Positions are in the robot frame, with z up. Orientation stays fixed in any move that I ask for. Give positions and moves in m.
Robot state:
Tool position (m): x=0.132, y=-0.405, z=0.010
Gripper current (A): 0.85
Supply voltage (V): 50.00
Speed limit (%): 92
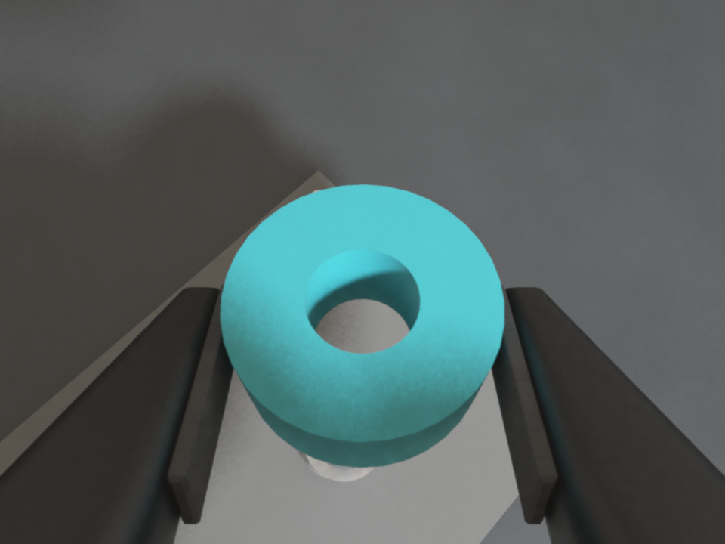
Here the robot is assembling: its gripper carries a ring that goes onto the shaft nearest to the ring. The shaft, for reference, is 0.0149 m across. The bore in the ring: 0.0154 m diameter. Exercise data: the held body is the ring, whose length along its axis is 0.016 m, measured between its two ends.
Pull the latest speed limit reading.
92%
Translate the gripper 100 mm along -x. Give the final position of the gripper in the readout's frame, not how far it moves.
x=0.032, y=-0.405, z=0.010
